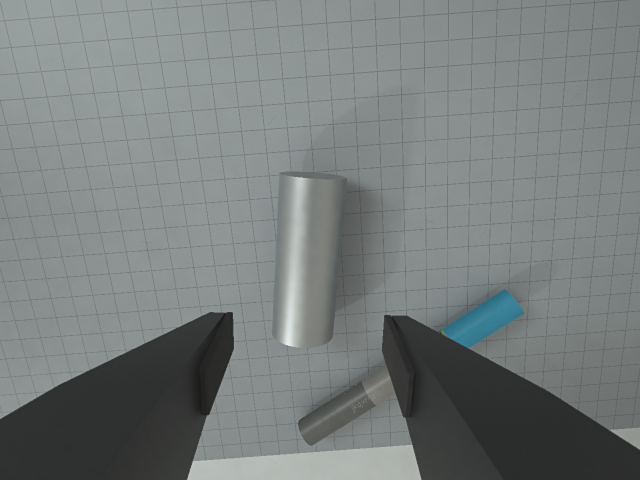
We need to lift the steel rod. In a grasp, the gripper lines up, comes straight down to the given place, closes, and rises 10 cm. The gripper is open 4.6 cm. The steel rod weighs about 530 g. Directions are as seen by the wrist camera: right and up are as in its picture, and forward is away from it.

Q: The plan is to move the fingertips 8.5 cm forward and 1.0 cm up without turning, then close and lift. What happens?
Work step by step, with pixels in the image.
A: Open fingertips: [269, 274] and [358, 276]
Their height above the table: 1.1 cm
Way in: clear.
The fingers overlap it by 2.2 cm from their tips.
Width at the pads: 3.2 cm
Once gripped, the pads press on it head-on.
Weight: about 530 g
Center of mass: [307, 257], 1.1 cm horizontally from the middle of where it's gripped
The pads can hold that.
Answer: It's held firmly, and lifts cleanly.

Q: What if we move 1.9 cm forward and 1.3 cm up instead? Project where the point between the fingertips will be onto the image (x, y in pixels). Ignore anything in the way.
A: [310, 282]

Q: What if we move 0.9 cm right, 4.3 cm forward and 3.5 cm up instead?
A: [334, 225]

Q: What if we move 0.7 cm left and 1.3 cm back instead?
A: [281, 342]

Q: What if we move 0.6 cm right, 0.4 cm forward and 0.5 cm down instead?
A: [328, 345]
